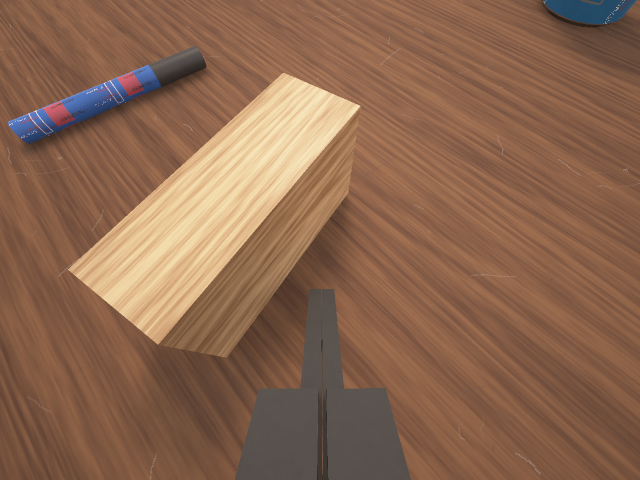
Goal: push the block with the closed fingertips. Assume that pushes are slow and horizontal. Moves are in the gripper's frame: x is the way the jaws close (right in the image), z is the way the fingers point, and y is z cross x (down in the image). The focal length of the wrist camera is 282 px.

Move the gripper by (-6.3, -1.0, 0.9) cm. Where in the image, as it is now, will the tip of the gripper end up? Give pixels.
(203, 275)

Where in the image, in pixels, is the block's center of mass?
(254, 218)

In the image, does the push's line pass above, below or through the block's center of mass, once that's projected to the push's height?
Below it

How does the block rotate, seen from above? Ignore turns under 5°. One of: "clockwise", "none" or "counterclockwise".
clockwise
